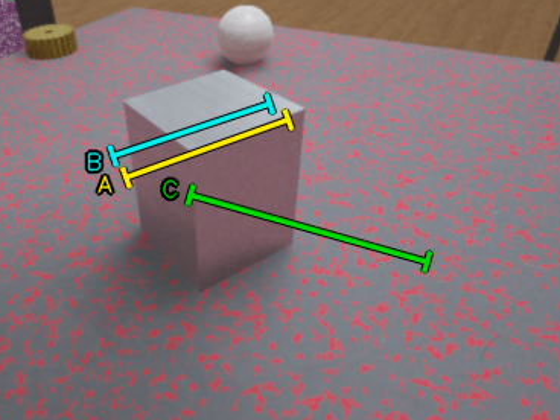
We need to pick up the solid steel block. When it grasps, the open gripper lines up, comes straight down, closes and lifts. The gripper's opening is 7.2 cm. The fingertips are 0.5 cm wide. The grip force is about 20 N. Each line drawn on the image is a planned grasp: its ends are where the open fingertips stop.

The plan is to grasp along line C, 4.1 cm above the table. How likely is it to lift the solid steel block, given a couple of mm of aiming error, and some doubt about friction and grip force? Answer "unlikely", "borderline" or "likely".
unlikely
